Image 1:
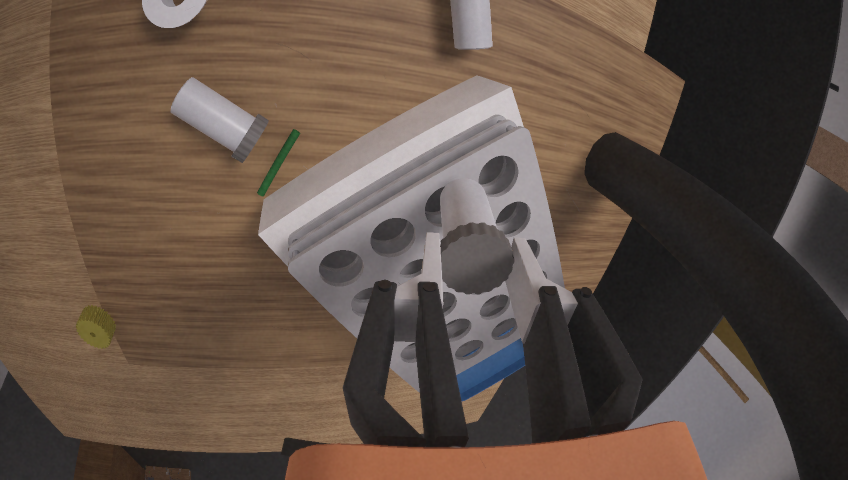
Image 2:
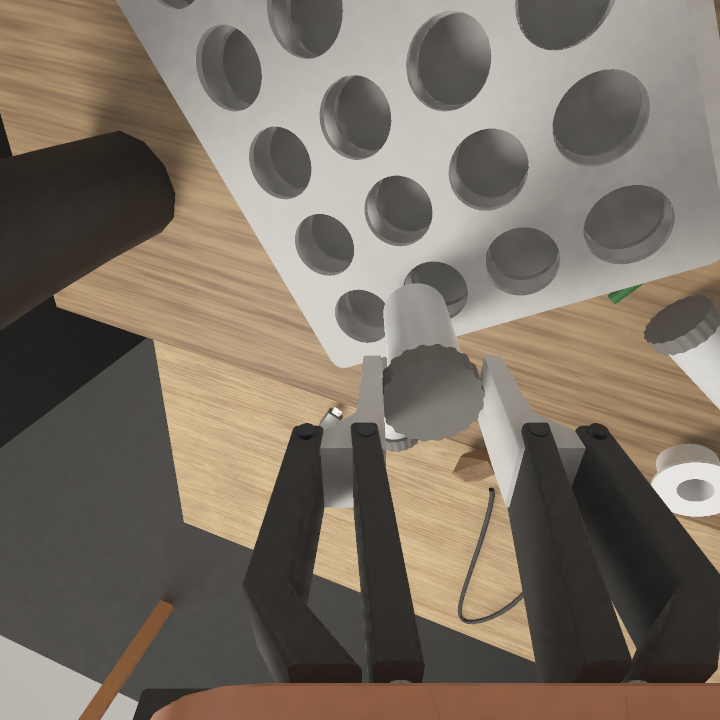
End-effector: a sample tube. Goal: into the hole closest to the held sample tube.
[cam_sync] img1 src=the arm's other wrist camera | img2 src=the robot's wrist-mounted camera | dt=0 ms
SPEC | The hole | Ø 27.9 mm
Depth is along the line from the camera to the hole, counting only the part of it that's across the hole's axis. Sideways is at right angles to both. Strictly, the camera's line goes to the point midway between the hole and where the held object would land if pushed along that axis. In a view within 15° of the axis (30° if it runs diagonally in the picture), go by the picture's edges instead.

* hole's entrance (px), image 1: (447, 206)
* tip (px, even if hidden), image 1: (463, 198)
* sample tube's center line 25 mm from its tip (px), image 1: (467, 221)
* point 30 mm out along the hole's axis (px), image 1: (467, 233)
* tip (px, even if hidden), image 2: (414, 311)
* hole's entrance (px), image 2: (434, 292)
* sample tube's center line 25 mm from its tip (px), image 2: (420, 341)
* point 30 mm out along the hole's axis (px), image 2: (419, 326)
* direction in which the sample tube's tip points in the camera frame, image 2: [0.00, -0.56, 0.83]
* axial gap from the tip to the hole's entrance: 5.3 mm
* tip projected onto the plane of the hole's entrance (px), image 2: (417, 305)
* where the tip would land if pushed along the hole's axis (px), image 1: (459, 194)
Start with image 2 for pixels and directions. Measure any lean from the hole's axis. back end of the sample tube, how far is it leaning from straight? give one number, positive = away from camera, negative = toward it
-7°
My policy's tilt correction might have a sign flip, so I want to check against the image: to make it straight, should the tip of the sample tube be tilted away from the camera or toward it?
The tip should be tilted toward the camera.
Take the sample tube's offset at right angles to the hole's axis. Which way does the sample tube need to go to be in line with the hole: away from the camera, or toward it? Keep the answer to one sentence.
It needs to go toward the camera.
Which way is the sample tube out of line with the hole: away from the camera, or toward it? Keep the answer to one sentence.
It is out of line away from the camera.
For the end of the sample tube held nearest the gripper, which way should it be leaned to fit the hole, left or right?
left
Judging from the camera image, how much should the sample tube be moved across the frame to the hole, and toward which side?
4.5 mm toward the right
